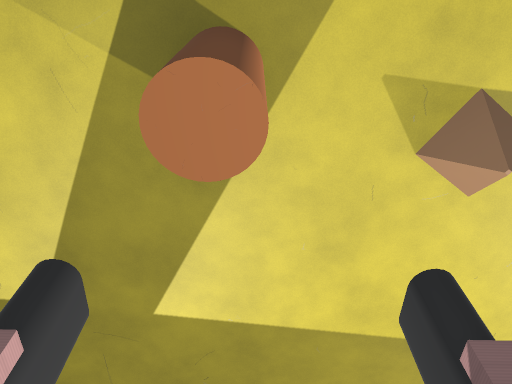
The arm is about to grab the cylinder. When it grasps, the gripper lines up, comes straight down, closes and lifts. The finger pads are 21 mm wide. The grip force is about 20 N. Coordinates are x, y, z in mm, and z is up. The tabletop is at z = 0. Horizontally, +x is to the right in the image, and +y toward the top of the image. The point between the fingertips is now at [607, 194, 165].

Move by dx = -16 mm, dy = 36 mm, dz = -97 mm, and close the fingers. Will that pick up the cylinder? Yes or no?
Yes

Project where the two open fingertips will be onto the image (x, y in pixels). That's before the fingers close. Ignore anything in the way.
[119, 59] and [301, 65]

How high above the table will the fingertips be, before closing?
67 mm

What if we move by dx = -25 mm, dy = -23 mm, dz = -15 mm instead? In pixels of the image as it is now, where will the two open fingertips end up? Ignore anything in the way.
[37, 313] and [289, 319]

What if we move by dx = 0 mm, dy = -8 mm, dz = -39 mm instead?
[135, 229] and [359, 235]

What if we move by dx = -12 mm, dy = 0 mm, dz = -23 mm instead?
[74, 235] and [334, 242]

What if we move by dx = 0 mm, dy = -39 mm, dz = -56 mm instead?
[157, 268] and [341, 273]

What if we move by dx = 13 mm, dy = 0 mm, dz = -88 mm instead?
[193, 150] and [366, 155]

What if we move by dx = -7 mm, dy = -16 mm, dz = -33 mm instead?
[114, 257] and [341, 263]
